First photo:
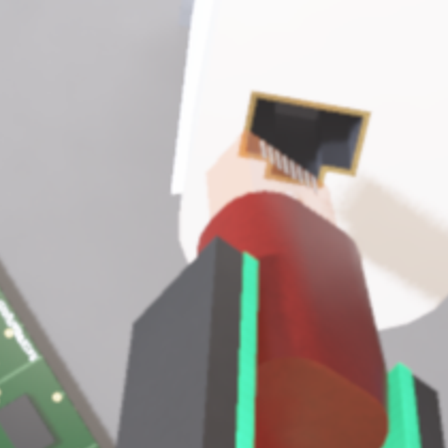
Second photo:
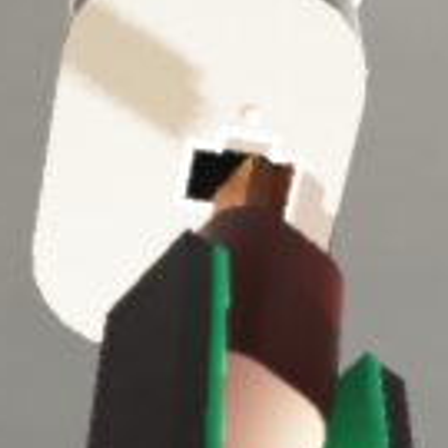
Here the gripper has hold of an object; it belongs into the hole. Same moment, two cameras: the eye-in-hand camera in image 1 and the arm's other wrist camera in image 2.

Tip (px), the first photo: (267, 178)
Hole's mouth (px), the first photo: (304, 134)
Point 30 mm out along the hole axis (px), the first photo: (306, 283)
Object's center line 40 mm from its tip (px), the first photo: (303, 413)
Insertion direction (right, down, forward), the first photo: [-0.01, -0.54, 0.84]
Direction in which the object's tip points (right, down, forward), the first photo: [-0.10, -0.55, 0.83]
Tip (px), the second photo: (275, 204)
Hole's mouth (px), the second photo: (239, 182)
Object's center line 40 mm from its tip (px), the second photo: (241, 412)
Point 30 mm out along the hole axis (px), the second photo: (238, 323)
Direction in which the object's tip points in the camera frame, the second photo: [0.08, -0.49, 0.87]
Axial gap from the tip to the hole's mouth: 7.7 mm
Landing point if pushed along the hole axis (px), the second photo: (274, 172)
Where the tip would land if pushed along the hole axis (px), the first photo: (268, 143)
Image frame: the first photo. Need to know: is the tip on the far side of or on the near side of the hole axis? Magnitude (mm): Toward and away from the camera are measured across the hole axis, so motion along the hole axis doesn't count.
Far side, 1.2 mm
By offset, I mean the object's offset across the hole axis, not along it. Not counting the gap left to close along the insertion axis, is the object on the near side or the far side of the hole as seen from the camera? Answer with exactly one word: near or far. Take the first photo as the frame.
far
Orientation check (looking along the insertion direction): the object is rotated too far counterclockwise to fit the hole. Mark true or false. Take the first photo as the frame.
False
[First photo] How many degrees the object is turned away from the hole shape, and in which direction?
29° clockwise
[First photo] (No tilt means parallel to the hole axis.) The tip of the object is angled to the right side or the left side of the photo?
It is angled to the left side.
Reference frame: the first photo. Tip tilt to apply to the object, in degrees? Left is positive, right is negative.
-5°
